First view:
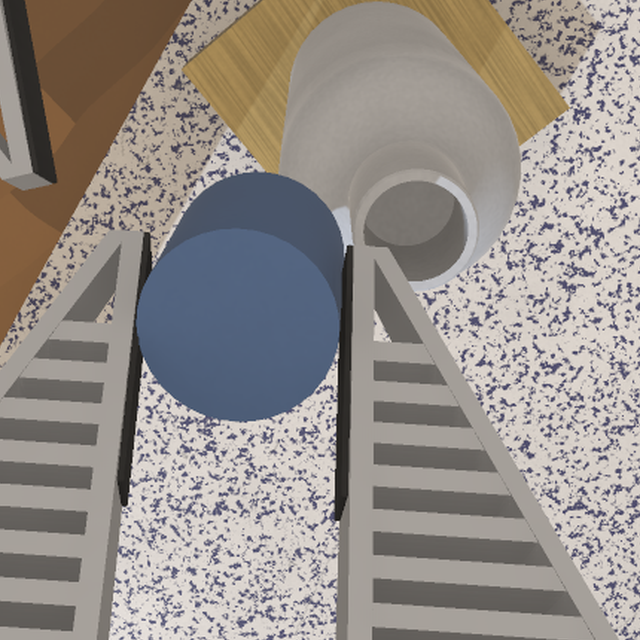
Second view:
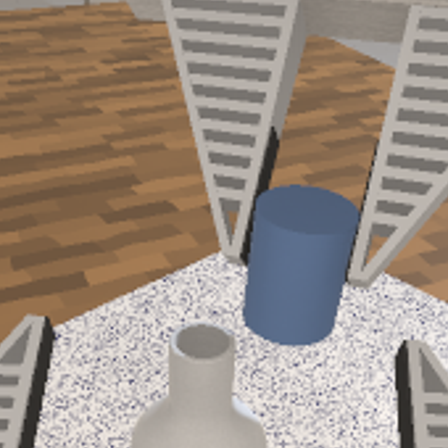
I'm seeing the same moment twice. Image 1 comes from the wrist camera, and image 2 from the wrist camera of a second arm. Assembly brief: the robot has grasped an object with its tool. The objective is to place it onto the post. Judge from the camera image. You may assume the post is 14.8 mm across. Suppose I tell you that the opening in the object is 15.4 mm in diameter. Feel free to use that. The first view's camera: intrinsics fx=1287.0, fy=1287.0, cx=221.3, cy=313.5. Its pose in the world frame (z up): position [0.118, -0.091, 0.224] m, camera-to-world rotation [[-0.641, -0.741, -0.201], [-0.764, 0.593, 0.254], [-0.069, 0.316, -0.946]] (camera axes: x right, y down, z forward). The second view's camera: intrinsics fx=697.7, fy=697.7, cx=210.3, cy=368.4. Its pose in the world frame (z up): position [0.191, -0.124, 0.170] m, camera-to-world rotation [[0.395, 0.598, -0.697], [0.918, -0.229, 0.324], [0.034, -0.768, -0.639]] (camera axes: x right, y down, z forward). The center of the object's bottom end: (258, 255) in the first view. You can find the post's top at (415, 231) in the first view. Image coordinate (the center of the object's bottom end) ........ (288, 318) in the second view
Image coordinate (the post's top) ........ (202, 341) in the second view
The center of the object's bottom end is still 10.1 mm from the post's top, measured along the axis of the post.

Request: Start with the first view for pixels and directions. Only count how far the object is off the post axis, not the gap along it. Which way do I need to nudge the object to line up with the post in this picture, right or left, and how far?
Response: Right, 18 mm
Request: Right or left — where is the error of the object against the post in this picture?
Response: Left
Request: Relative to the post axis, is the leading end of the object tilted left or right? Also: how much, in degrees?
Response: 2 deg right
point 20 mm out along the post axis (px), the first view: (430, 282)
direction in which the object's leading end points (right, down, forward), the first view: [0.11, -0.31, 0.94]
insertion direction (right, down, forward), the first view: [0.07, -0.32, 0.95]
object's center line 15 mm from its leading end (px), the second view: (299, 254)
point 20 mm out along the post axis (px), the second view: (205, 261)
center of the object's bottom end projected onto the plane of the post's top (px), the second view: (283, 357)
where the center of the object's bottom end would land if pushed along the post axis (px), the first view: (262, 231)
